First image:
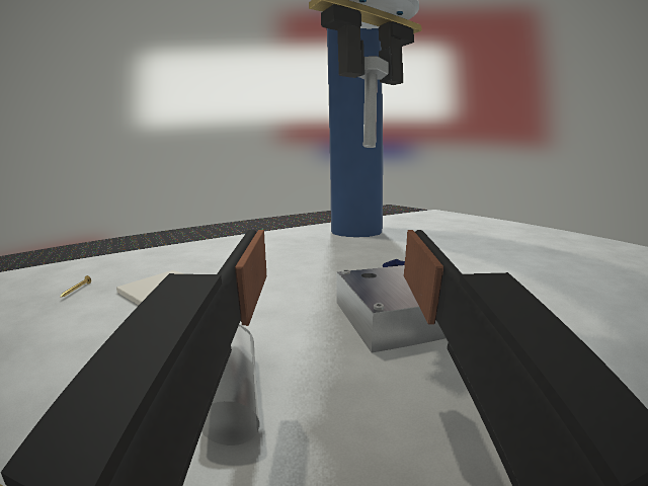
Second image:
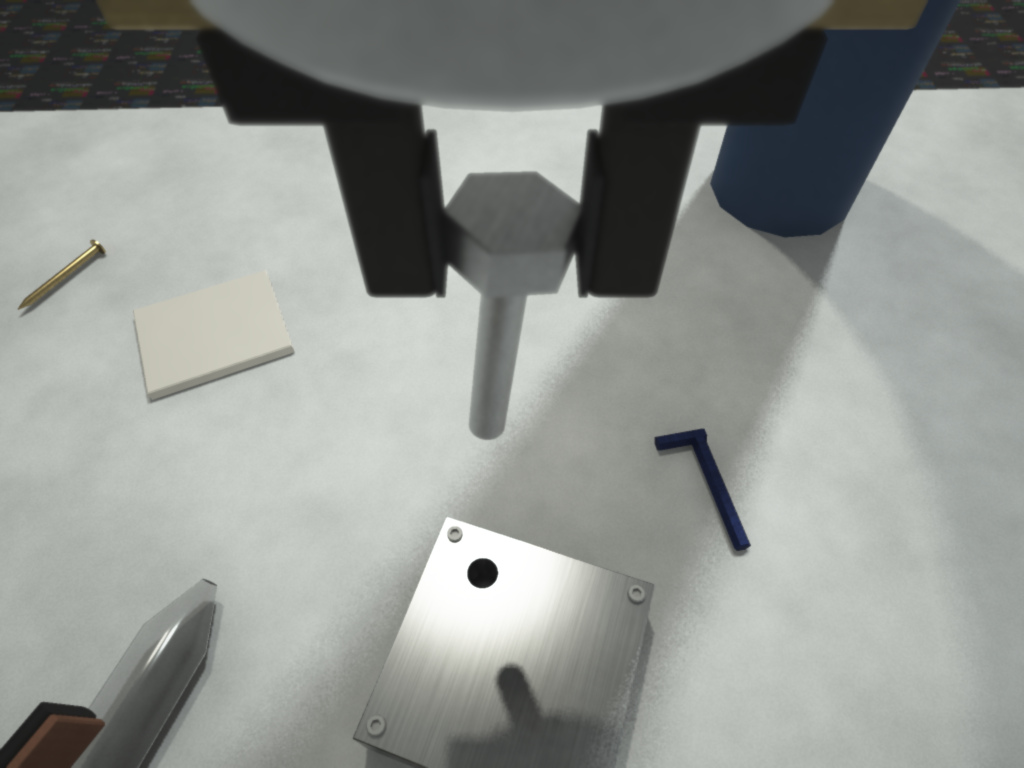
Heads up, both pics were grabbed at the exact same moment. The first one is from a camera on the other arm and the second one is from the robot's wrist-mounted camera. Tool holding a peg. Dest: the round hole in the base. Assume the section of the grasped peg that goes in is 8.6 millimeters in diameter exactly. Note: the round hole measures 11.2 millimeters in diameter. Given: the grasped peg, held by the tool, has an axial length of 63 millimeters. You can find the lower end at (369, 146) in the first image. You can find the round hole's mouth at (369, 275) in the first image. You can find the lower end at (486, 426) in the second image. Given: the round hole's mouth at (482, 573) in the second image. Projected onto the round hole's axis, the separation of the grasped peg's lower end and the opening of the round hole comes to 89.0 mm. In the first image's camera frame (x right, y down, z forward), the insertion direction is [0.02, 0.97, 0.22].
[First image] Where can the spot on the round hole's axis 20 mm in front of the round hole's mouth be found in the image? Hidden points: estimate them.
(369, 248)

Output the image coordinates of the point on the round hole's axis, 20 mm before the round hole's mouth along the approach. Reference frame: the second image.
(480, 551)

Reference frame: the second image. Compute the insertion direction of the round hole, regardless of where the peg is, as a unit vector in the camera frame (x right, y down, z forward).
[0.00, 0.57, 0.82]

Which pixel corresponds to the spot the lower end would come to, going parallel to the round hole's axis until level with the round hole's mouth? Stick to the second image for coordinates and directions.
(494, 558)

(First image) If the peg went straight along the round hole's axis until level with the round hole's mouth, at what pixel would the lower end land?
(369, 272)

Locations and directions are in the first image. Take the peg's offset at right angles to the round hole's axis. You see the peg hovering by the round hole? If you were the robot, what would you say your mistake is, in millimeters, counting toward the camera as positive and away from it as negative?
-6 mm

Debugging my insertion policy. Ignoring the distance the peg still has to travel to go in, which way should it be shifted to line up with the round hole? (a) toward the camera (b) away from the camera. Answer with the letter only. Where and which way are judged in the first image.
a

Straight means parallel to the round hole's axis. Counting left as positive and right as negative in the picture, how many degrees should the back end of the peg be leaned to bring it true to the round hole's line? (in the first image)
2°

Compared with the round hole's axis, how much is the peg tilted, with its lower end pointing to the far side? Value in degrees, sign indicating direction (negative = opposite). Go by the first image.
-7
